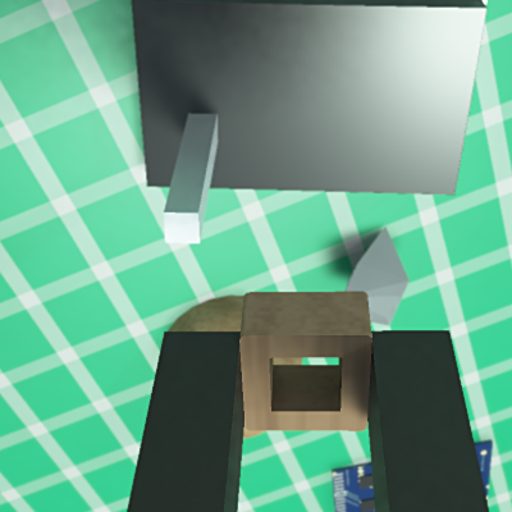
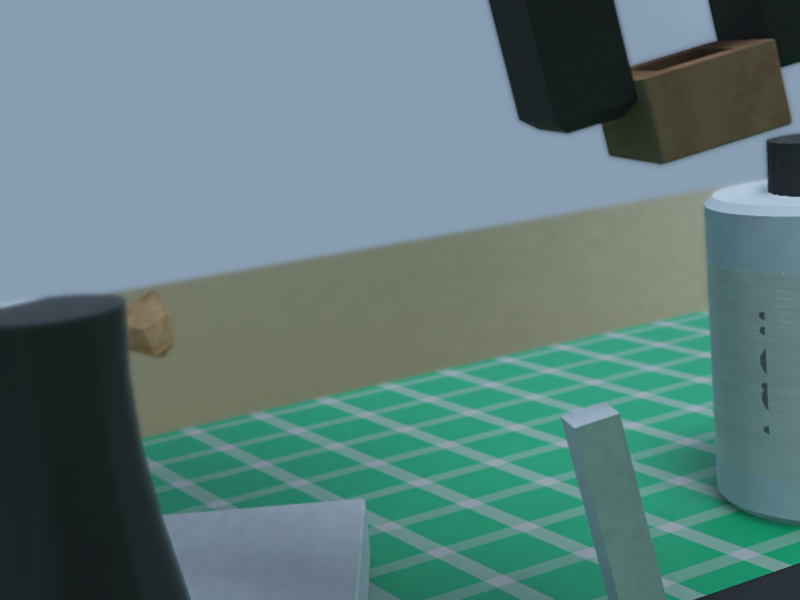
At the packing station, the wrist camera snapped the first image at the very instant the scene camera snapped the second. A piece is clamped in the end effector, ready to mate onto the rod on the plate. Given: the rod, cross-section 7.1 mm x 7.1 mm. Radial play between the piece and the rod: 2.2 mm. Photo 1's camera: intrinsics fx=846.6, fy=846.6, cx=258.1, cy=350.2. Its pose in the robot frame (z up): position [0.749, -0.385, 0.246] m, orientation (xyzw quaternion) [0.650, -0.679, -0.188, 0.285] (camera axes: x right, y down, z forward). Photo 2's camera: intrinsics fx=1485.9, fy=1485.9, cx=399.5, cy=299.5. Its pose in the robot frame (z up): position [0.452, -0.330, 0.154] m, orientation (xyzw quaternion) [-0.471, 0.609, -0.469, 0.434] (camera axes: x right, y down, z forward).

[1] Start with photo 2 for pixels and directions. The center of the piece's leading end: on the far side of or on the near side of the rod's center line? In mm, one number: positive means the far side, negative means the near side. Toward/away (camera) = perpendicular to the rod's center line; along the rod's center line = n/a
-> 6.7

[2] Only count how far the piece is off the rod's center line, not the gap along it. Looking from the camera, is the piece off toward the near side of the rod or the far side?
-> Far side

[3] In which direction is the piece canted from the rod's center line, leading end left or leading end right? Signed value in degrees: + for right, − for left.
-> 0.0

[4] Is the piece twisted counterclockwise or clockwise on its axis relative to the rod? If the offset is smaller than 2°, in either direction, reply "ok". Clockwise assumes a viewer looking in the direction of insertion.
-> Counterclockwise

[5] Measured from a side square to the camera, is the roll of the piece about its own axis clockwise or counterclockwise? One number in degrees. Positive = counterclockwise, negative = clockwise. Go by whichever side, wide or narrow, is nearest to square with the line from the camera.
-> 22.7

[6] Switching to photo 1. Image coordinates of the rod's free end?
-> [181, 228]

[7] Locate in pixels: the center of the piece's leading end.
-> [305, 339]

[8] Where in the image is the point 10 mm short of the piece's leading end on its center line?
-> [305, 376]

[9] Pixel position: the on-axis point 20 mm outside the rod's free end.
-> [169, 283]

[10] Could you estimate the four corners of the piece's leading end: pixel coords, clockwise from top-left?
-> [243, 291], [368, 290], [363, 384], [248, 384]

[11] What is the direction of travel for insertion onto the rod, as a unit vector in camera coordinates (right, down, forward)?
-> [0.04, -0.63, 0.78]

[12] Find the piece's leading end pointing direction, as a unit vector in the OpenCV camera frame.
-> [0.04, -0.63, 0.78]

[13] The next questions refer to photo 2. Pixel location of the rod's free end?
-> [589, 414]

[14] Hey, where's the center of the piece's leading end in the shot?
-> [697, 140]

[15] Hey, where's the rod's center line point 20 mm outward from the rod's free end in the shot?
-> [556, 288]

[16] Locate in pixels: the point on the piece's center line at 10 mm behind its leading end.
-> [682, 73]

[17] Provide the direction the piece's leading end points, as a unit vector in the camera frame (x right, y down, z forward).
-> [0.27, 0.94, 0.21]

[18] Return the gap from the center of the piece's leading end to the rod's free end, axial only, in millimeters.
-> 34.9 mm

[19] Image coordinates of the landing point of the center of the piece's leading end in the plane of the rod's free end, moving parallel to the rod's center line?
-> [749, 364]

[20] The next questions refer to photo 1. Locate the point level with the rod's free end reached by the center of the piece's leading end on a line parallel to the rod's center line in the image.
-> [305, 234]
